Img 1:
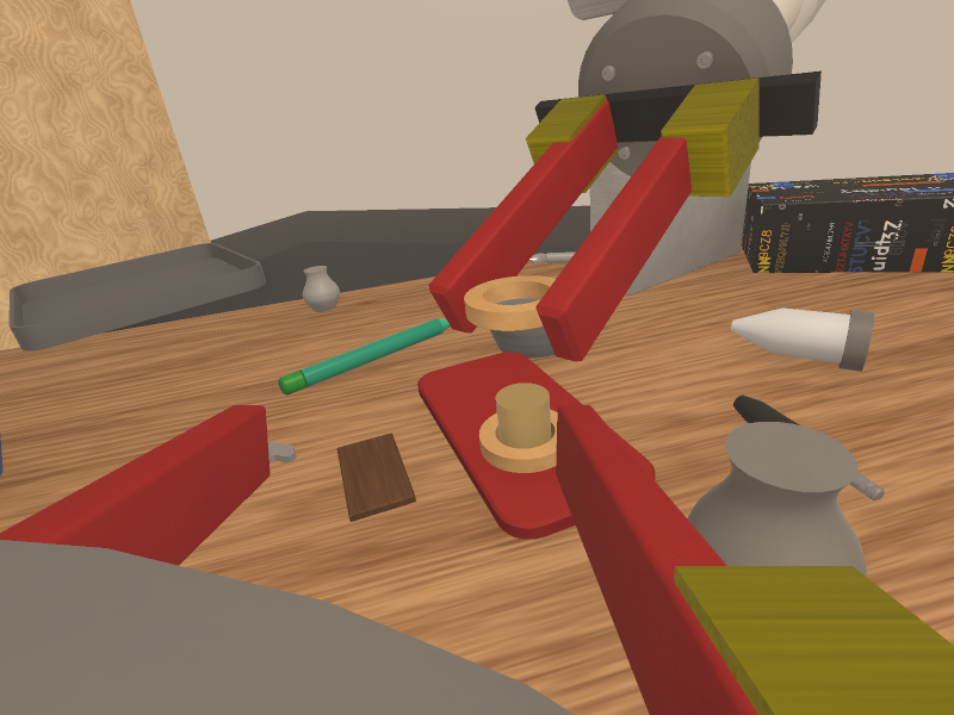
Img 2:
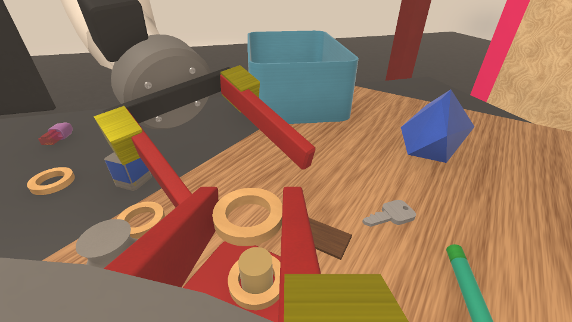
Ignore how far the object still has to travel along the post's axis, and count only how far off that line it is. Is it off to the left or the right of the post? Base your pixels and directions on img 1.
right
